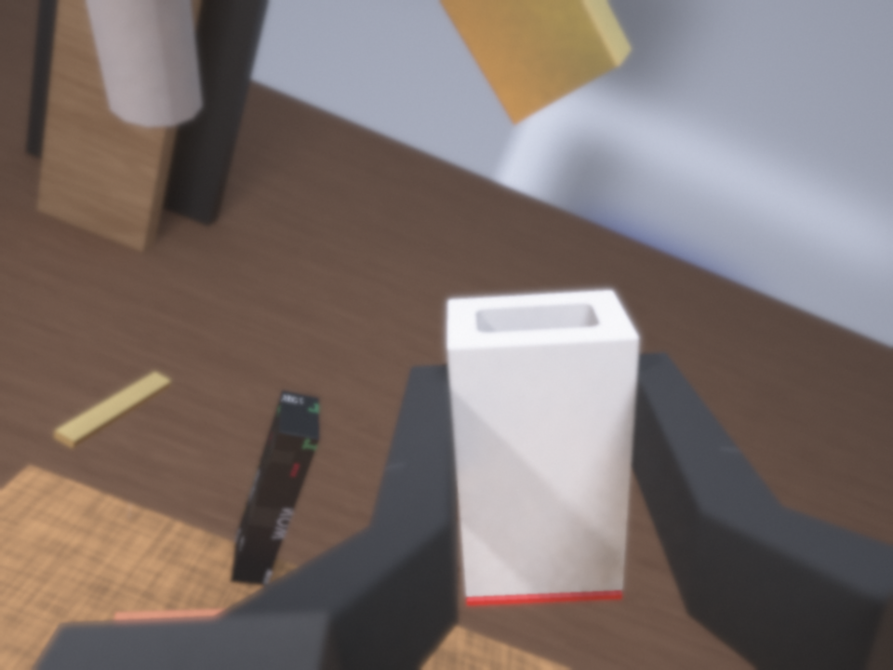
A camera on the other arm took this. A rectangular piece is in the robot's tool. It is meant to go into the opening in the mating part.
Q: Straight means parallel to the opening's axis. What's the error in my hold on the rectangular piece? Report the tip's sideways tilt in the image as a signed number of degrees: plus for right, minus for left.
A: 30°
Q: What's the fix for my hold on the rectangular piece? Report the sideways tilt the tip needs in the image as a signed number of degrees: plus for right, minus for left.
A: -30°
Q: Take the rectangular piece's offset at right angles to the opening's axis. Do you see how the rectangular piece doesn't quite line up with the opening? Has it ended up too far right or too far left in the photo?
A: It's ended up too far right.
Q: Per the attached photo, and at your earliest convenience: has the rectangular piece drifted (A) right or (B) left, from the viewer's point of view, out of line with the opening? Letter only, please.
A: A
